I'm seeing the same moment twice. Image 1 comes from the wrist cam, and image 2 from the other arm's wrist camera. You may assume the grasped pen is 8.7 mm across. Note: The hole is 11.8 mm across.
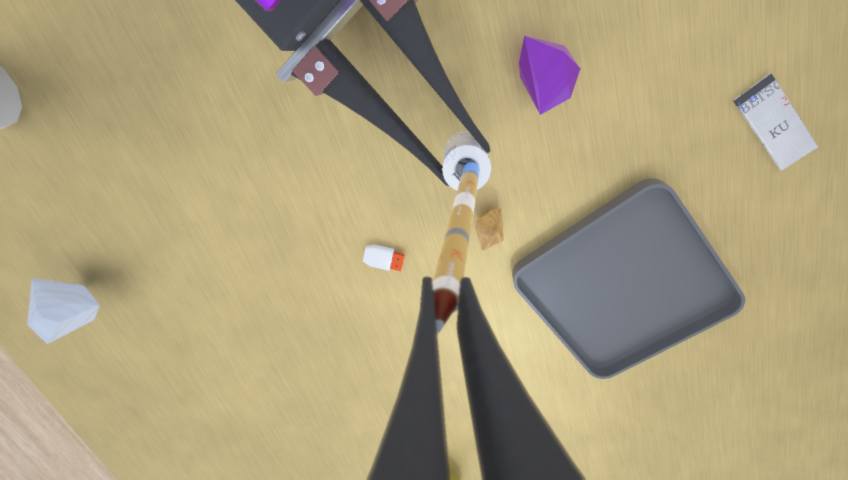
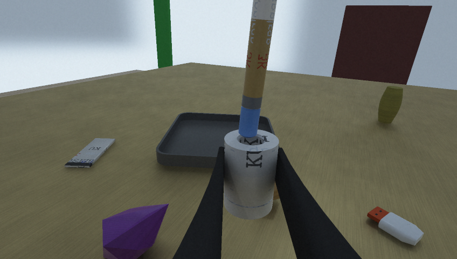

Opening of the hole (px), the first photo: (466, 169)
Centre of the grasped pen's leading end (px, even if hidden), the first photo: (471, 170)
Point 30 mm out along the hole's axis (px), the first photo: (468, 186)
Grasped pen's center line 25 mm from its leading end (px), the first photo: (468, 184)
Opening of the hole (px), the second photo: (251, 138)
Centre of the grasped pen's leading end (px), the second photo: (247, 134)
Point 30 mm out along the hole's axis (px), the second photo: (254, 73)
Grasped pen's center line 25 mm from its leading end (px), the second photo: (254, 82)
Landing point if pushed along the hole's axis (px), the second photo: (247, 137)
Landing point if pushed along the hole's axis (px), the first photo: (471, 169)
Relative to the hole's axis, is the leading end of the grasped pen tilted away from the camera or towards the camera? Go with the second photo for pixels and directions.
Away
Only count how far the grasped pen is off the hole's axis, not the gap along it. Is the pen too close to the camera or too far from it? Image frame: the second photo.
Too far
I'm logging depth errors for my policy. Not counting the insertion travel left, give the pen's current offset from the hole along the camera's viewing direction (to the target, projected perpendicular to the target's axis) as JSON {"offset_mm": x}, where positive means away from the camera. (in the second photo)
{"offset_mm": 1.5}
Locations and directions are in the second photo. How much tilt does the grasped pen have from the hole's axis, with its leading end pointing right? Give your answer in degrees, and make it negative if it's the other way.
-4
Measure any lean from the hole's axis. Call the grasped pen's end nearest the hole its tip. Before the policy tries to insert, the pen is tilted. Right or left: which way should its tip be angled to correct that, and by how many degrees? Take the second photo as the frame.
Right, 4 degrees
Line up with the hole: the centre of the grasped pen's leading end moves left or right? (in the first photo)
Left
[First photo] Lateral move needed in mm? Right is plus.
-2.4 mm
